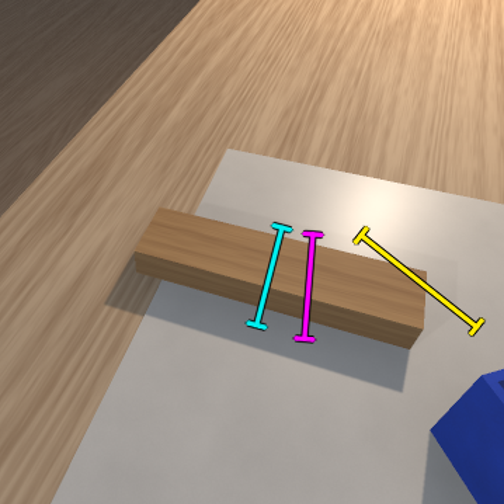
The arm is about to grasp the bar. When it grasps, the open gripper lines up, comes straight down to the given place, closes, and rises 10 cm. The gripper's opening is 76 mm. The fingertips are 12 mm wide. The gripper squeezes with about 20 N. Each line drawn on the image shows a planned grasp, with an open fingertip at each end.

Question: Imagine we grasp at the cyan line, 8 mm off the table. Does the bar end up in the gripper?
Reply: Yes
